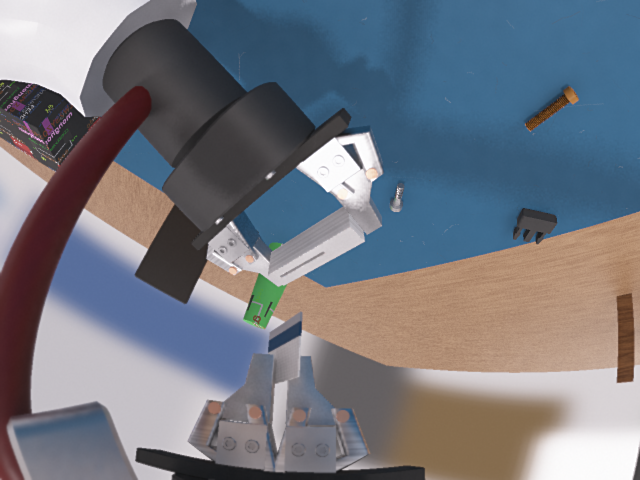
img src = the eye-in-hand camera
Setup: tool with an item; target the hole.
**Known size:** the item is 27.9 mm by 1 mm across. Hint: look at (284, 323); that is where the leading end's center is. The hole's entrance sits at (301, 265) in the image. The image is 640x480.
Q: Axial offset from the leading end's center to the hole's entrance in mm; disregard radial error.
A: 31 mm
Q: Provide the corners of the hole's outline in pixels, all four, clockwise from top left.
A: (279, 276), (323, 251), (325, 253), (281, 278)
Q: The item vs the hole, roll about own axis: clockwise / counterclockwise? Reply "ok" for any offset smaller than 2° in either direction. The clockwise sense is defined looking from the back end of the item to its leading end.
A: Counterclockwise
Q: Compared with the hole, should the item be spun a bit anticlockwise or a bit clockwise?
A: clockwise
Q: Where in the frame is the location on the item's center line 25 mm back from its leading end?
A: (280, 381)
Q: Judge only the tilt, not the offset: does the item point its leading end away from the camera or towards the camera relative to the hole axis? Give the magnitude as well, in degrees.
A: Towards, 7°
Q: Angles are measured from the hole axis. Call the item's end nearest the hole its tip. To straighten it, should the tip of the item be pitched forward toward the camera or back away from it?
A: The tip should be pitched back away from the camera.
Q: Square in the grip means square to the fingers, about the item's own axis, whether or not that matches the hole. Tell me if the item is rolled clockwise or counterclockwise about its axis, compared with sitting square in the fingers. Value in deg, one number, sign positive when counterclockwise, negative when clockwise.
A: -32
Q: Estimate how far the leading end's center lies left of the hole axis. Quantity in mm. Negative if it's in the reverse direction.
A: +6
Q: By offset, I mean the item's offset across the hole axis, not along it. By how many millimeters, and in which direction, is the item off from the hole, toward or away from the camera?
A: 2 mm away from the camera
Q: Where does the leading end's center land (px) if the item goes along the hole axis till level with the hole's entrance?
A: (289, 267)
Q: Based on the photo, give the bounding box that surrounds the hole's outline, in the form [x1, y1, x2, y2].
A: [279, 251, 325, 278]
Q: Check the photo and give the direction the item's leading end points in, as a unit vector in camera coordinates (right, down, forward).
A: [0.01, -0.78, 0.63]
